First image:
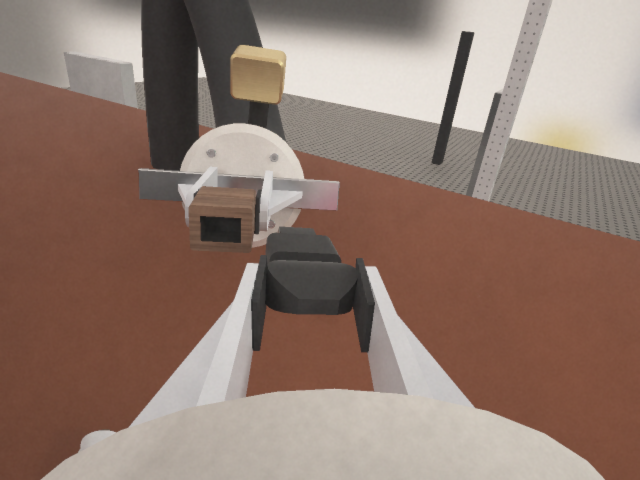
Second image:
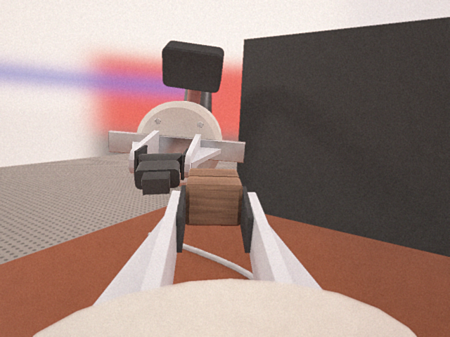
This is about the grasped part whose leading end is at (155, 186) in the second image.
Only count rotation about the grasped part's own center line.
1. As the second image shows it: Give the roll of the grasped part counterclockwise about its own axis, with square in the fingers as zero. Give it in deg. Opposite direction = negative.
4

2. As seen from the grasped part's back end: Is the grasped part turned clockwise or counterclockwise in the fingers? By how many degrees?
4° clockwise

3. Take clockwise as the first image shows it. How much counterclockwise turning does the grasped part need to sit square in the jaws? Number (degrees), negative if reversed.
4

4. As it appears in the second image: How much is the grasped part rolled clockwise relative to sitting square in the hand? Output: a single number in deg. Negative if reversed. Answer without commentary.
-4

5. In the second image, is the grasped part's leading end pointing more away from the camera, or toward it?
Toward
